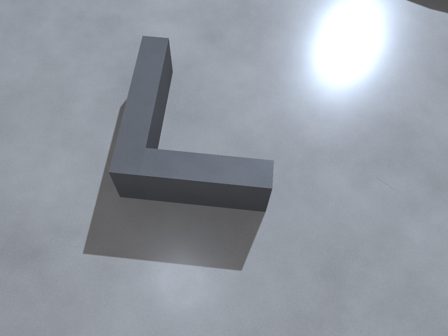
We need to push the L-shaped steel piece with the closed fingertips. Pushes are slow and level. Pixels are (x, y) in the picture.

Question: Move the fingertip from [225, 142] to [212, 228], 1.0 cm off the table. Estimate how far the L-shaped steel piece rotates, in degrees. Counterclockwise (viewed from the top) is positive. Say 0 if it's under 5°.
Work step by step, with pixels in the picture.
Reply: In the picture, it goes mostly down.
The center of mass is at [170, 141]. Projected to the push's height, it's at [171, 147].
The push's line passes right of the center of mass.
Pushing down, right of the center of mass, turns it clockwise.
Answer: -35
